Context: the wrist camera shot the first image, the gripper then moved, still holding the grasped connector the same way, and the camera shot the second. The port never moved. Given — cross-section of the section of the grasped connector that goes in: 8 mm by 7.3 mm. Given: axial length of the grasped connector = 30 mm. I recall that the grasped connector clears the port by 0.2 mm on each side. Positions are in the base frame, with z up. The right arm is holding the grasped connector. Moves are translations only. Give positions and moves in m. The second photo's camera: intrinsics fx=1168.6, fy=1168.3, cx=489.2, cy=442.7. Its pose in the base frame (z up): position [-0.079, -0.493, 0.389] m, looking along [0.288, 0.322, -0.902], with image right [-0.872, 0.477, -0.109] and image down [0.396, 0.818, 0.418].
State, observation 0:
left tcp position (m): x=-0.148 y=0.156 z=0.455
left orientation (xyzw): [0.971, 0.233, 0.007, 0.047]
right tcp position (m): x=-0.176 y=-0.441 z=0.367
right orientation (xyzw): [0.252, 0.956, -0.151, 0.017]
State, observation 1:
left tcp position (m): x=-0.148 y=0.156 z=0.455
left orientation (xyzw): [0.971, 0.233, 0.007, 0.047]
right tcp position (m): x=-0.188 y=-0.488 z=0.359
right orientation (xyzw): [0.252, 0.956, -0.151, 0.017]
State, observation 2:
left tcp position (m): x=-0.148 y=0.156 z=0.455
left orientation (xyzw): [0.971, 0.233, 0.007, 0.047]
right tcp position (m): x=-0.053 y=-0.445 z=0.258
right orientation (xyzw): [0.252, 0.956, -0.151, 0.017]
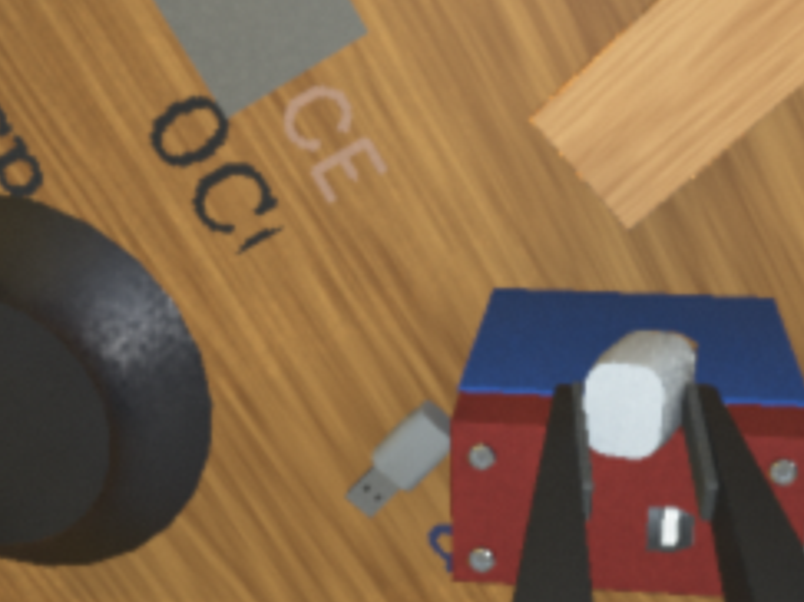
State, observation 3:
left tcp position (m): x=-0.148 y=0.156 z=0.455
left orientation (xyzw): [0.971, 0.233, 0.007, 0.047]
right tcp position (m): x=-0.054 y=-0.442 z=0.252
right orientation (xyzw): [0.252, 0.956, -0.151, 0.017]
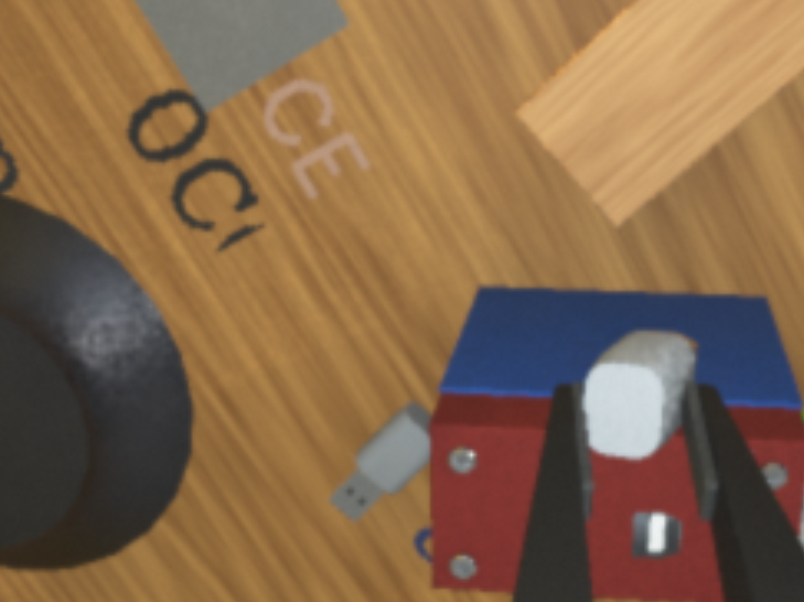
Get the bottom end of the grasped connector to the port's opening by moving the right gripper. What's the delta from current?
x=0.016 y=0.030 z=-0.010

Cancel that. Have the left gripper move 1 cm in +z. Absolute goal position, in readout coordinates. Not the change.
x=-0.148 y=0.156 z=0.465

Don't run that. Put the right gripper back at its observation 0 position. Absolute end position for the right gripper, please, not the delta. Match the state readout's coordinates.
x=-0.176 y=-0.441 z=0.367
